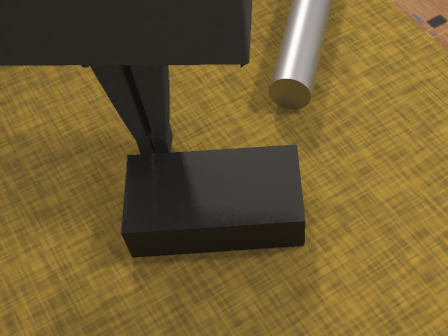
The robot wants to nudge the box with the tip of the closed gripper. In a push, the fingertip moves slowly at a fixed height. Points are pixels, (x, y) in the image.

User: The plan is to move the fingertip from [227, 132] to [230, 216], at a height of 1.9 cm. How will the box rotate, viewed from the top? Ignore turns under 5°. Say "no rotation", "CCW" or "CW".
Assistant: CW
